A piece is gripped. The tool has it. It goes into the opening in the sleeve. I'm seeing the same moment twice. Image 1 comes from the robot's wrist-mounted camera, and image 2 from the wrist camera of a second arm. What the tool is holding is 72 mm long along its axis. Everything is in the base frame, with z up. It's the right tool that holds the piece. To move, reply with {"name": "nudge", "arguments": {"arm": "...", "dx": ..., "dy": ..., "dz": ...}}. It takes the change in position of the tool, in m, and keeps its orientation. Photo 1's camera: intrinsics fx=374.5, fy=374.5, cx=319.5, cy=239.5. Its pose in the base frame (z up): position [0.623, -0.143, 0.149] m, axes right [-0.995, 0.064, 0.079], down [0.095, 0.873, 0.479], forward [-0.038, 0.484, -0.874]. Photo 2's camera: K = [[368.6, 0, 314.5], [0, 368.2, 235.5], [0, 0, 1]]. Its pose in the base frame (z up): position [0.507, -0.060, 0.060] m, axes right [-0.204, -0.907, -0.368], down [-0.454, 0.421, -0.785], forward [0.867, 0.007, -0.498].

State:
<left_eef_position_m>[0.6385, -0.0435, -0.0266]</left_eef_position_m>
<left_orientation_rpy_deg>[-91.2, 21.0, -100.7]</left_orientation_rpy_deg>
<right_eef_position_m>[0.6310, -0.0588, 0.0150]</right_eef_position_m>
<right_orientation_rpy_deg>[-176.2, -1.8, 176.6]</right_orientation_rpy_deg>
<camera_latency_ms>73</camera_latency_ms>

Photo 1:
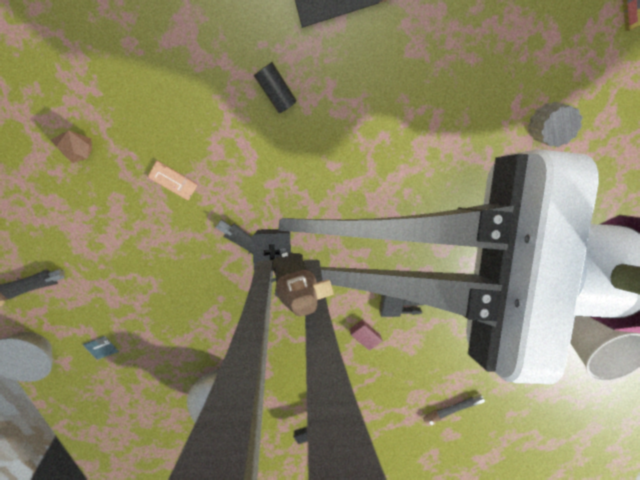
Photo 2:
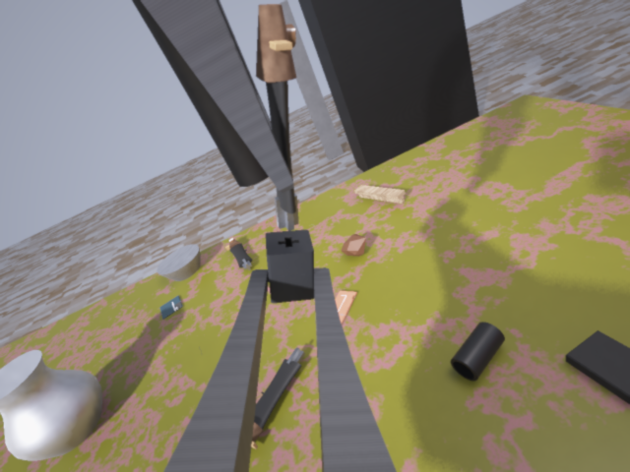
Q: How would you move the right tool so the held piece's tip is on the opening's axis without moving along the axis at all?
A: {"name": "nudge", "arguments": {"arm": "right", "dx": 0.0066, "dy": -0.0006, "dz": -0.0001}}
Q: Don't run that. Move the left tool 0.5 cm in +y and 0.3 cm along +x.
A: {"name": "nudge", "arguments": {"arm": "left", "dx": 0.0030, "dy": 0.0050, "dz": 0.0000}}
